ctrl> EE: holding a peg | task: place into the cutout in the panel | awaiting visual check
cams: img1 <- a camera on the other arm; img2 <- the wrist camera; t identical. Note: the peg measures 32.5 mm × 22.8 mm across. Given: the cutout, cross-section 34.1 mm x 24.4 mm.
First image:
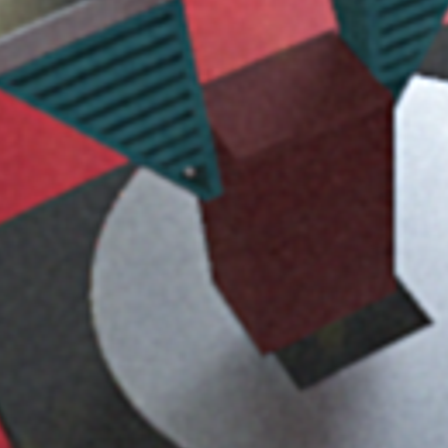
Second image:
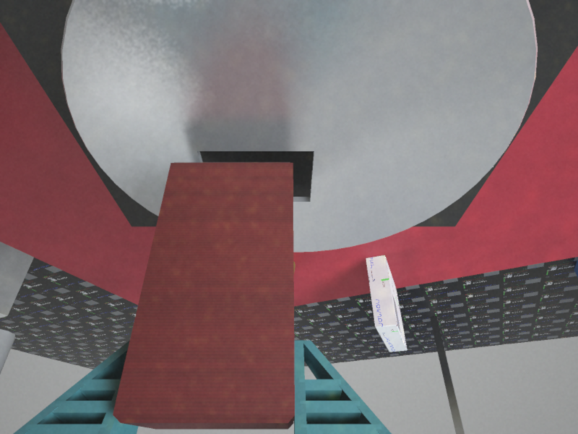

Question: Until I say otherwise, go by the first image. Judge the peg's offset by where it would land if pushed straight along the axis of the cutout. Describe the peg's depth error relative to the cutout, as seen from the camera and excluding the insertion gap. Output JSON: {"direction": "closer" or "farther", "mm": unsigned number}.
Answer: {"direction": "farther", "mm": 2.9}
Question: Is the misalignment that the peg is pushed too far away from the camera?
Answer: Yes
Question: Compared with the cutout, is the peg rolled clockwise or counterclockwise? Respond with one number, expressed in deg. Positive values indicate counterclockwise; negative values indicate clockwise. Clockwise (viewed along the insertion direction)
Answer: 0.0
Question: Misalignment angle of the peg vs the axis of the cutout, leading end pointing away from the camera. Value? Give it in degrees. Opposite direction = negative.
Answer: +1.9
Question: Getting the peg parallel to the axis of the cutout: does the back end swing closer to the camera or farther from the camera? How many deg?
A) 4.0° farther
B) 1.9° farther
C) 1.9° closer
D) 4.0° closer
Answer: B
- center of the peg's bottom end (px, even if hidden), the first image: (303, 290)
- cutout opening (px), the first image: (340, 319)
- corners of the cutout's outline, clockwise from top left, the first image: (245, 315), (378, 250), (436, 323), (299, 392)
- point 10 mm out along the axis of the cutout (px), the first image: (338, 291)
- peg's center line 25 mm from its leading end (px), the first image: (296, 217)
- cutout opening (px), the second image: (258, 178)
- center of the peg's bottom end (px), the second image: (237, 185)
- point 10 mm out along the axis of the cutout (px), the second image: (256, 203)
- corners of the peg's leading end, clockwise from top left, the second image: (177, 162), (288, 162), (288, 205), (193, 205)
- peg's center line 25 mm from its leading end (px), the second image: (229, 263)
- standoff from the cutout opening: 7.6 mm
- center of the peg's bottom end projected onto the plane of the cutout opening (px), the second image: (239, 166)
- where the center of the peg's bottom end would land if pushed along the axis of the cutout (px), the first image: (305, 312)
